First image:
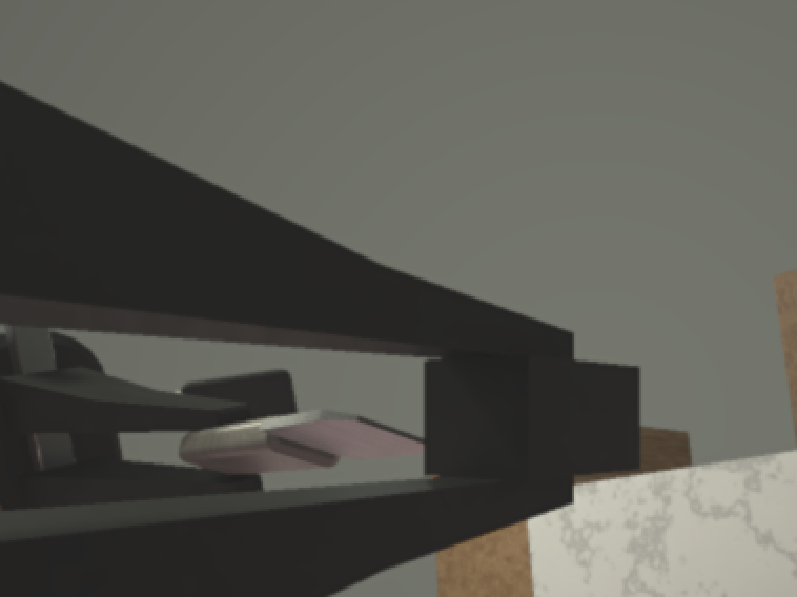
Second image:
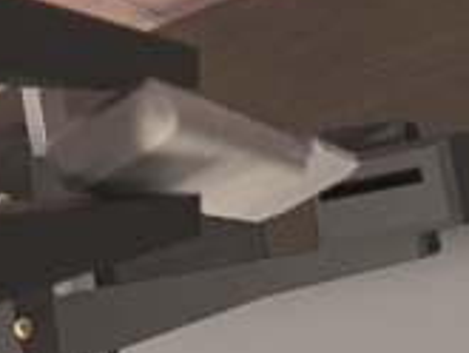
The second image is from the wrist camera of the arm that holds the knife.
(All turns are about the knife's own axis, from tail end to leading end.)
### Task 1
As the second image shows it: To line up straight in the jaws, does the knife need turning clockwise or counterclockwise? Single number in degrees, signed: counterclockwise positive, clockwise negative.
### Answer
-29
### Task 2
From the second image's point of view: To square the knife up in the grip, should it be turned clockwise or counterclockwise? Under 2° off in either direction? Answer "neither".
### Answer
Clockwise
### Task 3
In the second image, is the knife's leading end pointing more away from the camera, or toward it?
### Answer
Away
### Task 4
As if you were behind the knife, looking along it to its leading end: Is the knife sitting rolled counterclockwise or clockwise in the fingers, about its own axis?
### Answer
Counterclockwise
